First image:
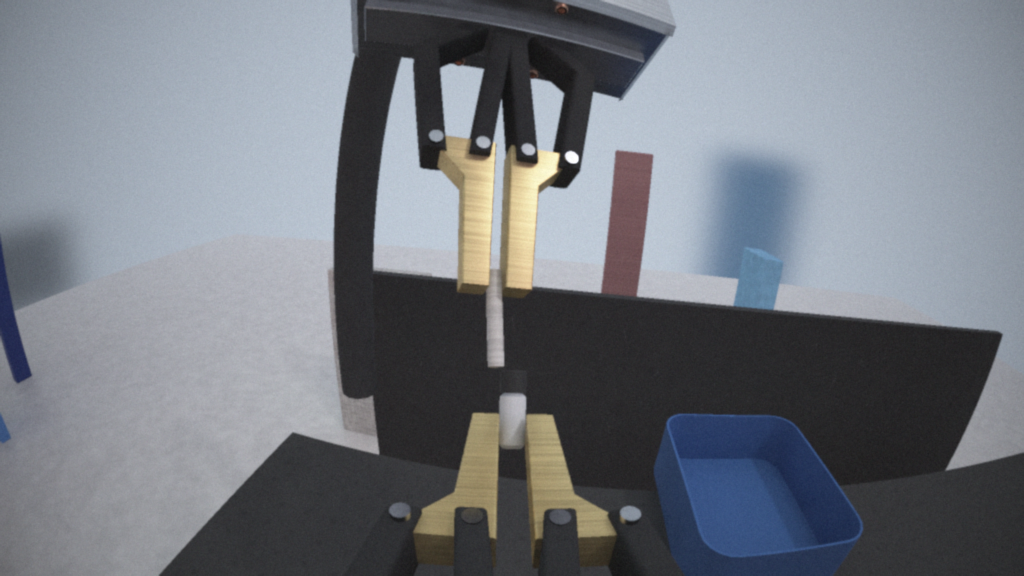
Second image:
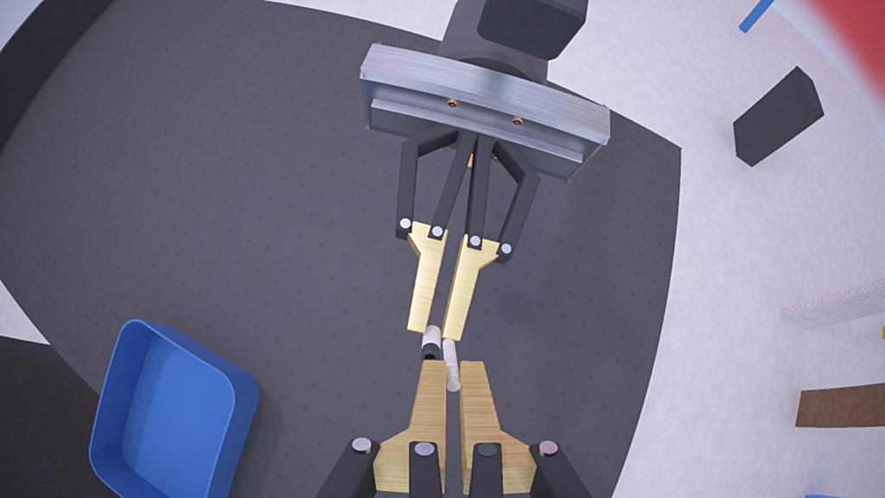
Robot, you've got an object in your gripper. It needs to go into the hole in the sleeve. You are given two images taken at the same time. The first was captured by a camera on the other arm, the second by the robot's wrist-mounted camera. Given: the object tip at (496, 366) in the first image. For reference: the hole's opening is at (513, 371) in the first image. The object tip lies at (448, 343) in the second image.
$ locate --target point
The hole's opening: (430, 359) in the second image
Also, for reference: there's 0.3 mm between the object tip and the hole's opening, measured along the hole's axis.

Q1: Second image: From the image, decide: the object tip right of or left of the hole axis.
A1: right

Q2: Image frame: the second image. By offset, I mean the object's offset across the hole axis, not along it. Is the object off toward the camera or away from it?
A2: toward

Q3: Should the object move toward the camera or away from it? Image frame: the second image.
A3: away

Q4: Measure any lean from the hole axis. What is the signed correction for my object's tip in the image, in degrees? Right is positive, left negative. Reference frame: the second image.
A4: 3°

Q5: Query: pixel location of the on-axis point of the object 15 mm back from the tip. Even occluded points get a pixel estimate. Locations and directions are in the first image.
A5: (494, 315)

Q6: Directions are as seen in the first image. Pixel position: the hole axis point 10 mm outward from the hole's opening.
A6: (514, 339)

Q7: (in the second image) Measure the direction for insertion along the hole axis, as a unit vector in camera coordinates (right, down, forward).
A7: [0.01, -0.26, 0.97]

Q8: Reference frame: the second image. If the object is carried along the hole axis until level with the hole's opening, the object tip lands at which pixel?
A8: (448, 342)

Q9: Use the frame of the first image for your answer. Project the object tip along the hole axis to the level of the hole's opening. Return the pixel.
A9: (496, 367)

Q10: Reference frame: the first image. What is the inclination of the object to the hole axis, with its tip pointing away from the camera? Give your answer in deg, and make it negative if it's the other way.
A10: 0

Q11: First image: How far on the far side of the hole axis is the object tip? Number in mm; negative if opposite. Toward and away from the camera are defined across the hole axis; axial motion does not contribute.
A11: -9.5

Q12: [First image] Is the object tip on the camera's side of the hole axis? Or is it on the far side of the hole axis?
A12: camera's side
